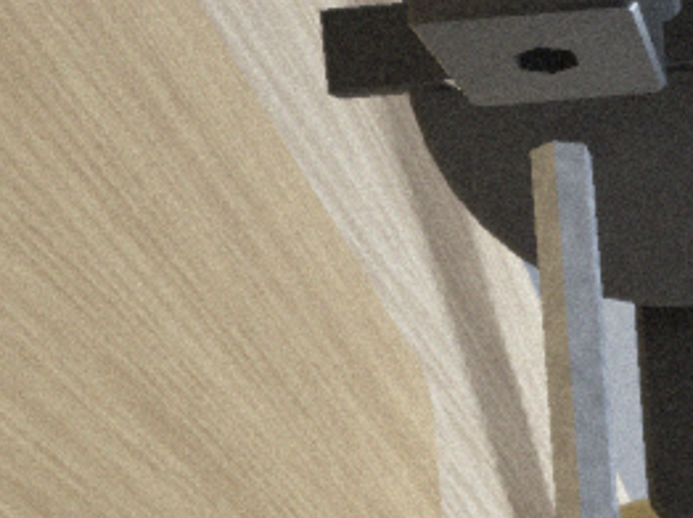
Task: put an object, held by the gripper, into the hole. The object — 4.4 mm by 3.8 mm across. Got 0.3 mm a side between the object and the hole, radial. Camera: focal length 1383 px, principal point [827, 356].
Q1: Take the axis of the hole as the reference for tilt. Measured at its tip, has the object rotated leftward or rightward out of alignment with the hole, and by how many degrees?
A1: Leftward, 2°

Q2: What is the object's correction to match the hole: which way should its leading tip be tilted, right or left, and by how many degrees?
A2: Right, 2 degrees

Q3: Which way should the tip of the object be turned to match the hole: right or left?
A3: Right

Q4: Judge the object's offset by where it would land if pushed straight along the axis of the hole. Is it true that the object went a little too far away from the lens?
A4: No

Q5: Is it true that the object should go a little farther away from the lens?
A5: Yes

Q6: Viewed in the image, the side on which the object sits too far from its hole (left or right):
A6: Right

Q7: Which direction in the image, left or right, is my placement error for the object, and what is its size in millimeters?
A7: Right, 0.7 mm

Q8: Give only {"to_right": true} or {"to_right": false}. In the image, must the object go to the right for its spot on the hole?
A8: {"to_right": false}

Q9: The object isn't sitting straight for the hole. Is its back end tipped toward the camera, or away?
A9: Toward
